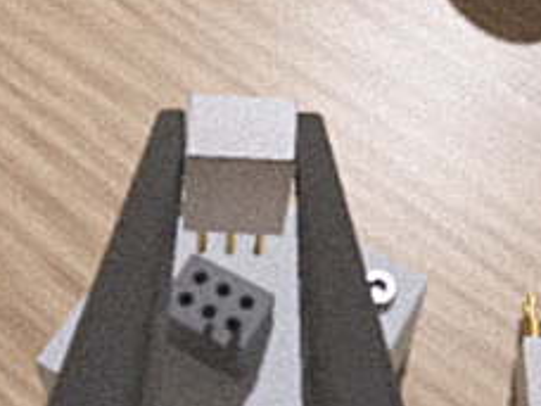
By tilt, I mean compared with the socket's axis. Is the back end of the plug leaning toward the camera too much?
Yes

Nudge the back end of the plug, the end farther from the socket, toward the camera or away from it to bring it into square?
Away from it

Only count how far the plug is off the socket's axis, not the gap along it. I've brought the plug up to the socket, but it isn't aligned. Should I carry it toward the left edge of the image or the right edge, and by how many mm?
The left edge, 2 mm

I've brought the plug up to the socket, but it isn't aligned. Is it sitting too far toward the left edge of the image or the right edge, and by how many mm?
The right edge, 2 mm

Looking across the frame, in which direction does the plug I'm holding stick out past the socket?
To the right.

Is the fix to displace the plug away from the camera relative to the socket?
No

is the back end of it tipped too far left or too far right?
right

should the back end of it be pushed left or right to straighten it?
left

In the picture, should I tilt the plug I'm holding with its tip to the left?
No

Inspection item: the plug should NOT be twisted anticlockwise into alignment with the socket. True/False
True

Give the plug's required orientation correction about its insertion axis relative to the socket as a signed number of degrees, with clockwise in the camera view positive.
29°
